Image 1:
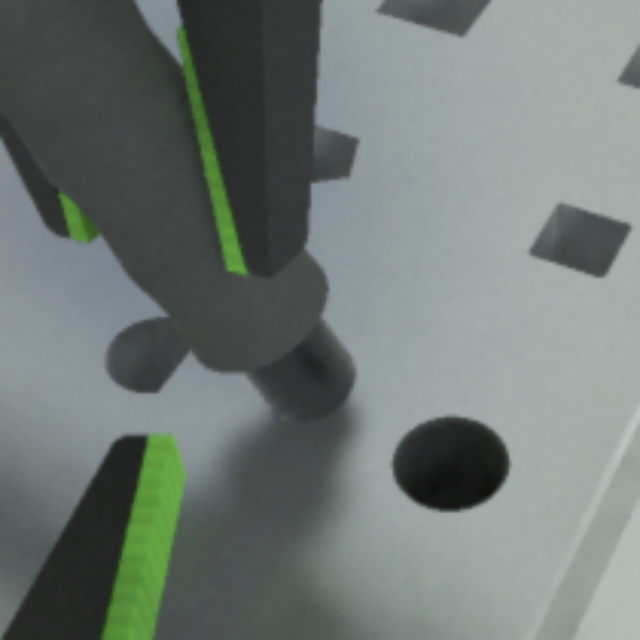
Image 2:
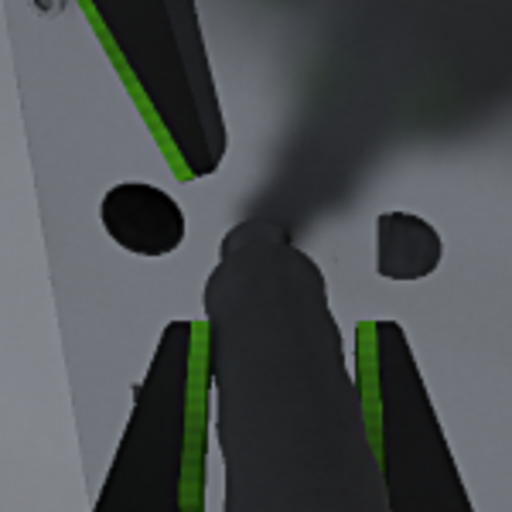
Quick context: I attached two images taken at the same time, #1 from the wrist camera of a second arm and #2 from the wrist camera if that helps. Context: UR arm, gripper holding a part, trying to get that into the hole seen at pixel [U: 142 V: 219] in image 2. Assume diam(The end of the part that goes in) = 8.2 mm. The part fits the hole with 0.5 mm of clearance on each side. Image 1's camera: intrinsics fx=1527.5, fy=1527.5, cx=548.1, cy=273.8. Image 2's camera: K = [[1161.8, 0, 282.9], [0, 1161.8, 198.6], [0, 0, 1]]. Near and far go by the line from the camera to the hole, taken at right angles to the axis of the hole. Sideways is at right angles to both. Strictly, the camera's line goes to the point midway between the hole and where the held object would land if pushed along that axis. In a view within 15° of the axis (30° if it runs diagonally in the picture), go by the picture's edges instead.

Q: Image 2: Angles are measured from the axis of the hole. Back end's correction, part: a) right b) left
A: b
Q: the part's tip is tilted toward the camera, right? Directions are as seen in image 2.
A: no
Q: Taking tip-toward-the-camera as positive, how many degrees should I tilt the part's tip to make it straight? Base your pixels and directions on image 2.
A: 16 degrees
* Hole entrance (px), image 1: [451, 462]
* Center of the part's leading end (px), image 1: [315, 387]
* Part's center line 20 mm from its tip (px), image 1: [202, 237]
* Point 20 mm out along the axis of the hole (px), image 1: [446, 306]
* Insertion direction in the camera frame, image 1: [-0.03, 0.69, 0.73]
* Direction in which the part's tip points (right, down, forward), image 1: [0.34, 0.64, 0.69]
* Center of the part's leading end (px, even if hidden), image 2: [256, 250]
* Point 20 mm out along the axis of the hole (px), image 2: [78, 330]
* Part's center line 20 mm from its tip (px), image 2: [274, 345]
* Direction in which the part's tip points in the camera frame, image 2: [-0.11, -0.41, 0.91]
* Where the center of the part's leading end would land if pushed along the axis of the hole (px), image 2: [260, 241]
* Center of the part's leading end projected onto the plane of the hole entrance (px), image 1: [317, 400]
